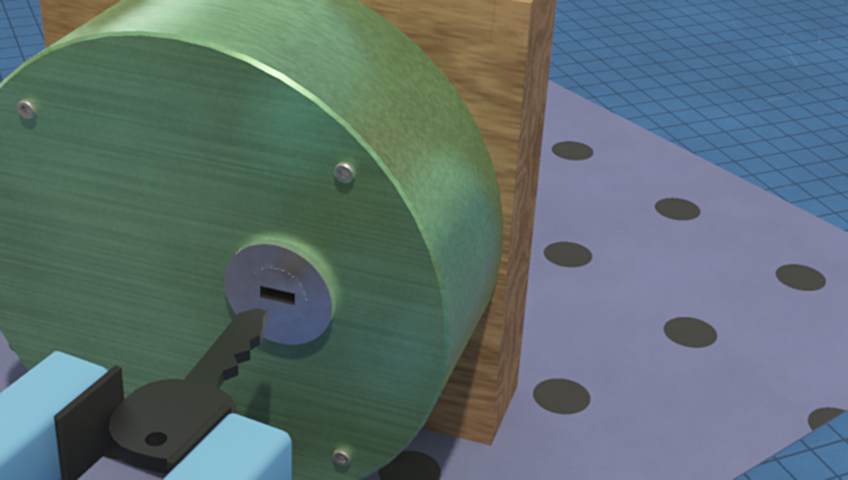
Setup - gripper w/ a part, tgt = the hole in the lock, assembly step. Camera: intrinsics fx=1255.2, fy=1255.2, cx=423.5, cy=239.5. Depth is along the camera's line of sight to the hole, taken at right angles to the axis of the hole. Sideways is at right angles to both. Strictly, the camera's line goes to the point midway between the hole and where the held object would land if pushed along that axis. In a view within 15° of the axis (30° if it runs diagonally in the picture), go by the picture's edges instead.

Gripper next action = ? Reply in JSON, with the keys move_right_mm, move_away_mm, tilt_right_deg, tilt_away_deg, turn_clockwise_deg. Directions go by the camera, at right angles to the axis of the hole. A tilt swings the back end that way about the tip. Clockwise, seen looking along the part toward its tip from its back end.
{"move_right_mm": 0.1, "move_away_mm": 0.0, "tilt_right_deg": 0, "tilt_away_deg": 0, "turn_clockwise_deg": 0}

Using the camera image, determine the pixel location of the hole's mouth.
(277, 295)

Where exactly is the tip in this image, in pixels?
(261, 314)

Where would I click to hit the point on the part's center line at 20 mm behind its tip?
(218, 368)

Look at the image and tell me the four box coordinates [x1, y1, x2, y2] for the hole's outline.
[259, 285, 295, 305]

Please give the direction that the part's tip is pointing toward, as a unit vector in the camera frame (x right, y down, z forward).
[0.32, -0.48, 0.81]

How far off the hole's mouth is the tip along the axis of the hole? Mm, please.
7.7 mm

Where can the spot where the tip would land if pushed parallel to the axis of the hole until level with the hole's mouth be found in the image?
(277, 295)

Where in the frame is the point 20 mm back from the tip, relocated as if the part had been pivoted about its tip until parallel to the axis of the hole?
(218, 368)

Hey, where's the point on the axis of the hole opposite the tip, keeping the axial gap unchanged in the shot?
(262, 314)

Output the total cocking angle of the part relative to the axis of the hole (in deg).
0
